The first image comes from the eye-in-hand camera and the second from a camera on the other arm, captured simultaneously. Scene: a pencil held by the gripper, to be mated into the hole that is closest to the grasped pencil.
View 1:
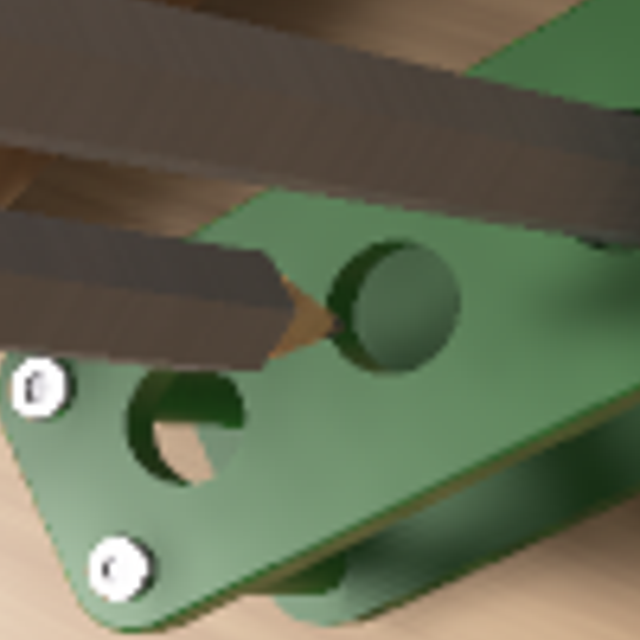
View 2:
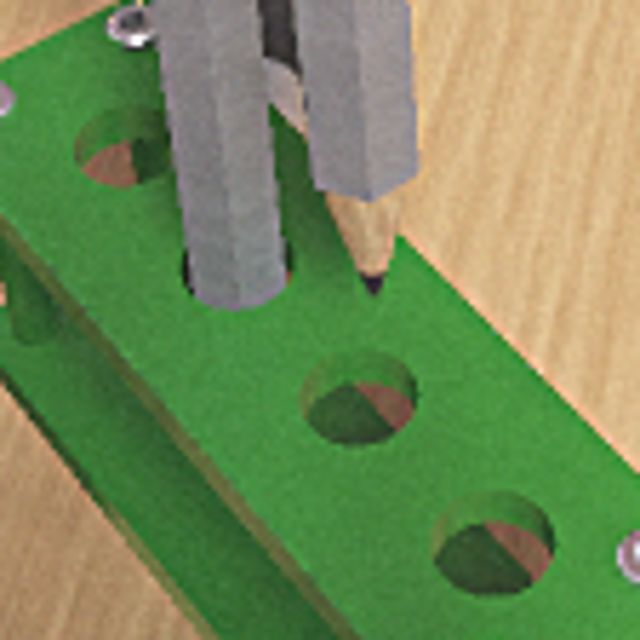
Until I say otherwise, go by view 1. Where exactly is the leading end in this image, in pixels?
[337, 326]
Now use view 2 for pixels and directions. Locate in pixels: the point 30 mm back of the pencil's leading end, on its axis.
[353, 39]
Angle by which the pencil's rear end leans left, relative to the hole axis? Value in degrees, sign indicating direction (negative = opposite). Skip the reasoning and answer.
+1
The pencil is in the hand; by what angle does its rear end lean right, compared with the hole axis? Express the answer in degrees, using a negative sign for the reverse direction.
-1
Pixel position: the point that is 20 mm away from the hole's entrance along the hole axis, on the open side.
[348, 249]
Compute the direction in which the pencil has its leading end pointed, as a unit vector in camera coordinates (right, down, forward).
[0.02, 0.72, 0.69]
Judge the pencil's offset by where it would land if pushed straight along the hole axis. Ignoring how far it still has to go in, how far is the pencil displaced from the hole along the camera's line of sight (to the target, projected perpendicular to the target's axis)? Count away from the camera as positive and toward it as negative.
+1.7 mm
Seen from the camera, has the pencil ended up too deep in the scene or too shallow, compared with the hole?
Too deep
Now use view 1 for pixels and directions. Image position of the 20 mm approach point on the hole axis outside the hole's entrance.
[267, 293]
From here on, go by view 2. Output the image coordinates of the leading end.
[374, 293]
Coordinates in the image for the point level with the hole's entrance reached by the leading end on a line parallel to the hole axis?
[379, 379]
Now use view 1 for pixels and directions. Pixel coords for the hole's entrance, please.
[392, 307]
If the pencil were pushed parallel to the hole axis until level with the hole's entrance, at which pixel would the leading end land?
[410, 334]
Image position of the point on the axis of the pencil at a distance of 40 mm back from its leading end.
[63, 290]
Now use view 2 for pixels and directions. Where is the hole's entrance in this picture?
[358, 396]
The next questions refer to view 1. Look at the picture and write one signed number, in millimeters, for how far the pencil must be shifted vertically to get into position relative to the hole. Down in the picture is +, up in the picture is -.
-1.9 mm
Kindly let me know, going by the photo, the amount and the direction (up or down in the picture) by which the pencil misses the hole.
Down, 1.9 mm
